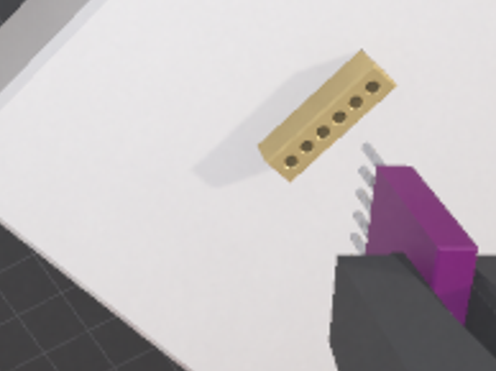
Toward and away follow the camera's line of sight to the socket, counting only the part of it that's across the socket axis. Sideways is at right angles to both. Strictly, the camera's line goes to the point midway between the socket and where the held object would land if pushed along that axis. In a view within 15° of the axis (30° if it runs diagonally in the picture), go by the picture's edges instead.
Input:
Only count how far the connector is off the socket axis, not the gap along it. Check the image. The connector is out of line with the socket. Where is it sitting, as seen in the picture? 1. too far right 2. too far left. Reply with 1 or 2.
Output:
2

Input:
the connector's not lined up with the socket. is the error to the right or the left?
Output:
to the left

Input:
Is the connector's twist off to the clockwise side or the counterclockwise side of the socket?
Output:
counterclockwise

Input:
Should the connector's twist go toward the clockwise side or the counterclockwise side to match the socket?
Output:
clockwise

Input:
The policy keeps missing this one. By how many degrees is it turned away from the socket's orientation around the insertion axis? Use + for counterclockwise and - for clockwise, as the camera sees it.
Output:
41°
